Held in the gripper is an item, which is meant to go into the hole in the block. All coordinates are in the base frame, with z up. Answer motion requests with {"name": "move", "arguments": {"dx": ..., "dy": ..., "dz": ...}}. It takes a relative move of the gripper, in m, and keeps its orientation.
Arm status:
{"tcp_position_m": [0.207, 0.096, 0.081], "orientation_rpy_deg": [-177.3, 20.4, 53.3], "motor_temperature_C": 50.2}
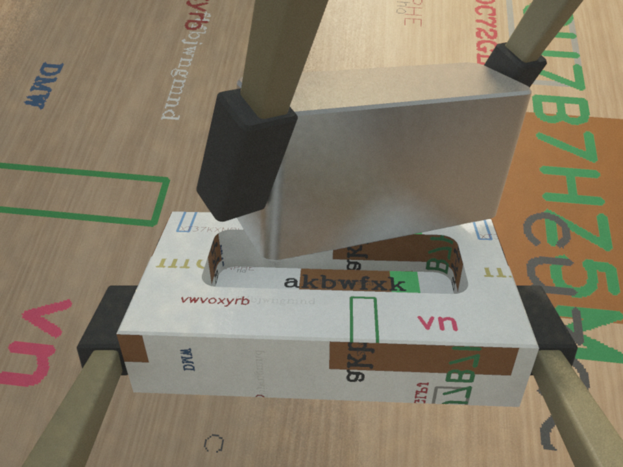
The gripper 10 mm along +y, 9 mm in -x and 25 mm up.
{"name": "move", "arguments": {"dx": -0.009, "dy": 0.010, "dz": 0.025}}
